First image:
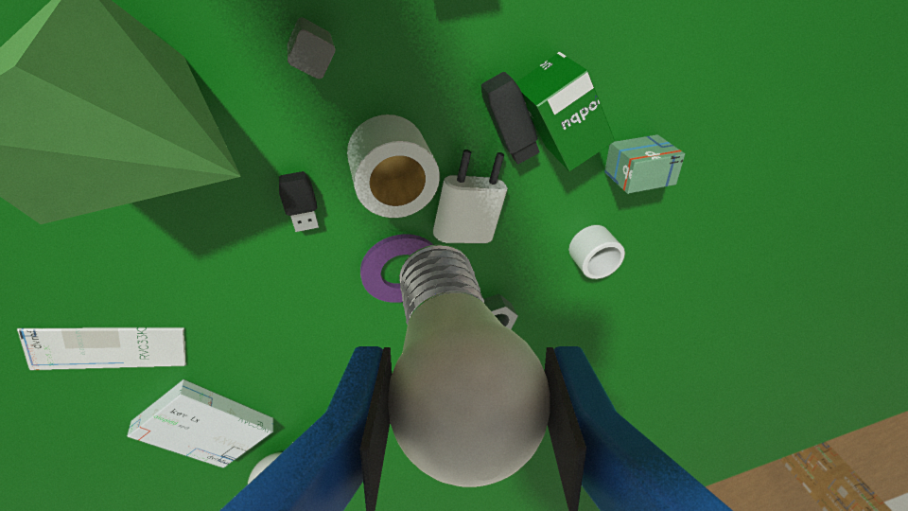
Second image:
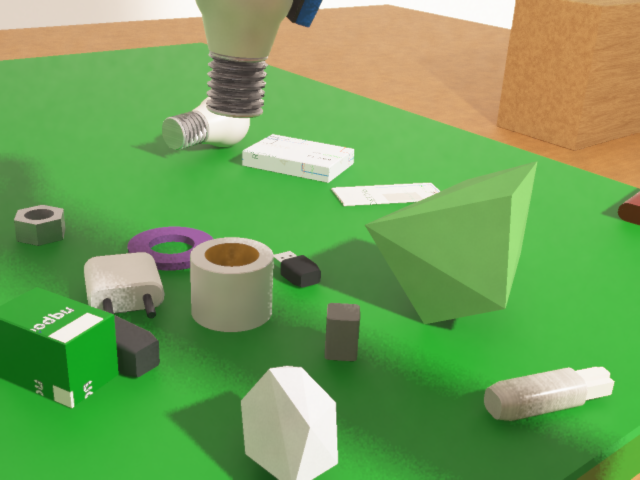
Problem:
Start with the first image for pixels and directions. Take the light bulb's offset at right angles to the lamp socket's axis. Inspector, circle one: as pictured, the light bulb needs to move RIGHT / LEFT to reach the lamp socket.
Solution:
Left
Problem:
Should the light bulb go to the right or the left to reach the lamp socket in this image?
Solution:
The left
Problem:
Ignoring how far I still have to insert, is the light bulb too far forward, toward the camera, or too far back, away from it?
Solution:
It's too far forward.
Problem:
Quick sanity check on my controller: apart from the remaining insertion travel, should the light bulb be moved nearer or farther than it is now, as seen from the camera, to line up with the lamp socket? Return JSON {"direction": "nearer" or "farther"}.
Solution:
{"direction": "farther"}
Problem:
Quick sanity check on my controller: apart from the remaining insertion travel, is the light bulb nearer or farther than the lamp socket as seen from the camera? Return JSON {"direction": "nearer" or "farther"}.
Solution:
{"direction": "nearer"}
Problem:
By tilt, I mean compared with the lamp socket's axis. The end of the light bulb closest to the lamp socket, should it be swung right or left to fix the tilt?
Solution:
It should be swung left.
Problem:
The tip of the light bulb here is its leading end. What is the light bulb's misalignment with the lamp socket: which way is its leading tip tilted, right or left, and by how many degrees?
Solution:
Right, 4 degrees
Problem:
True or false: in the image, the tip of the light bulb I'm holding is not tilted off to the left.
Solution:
True
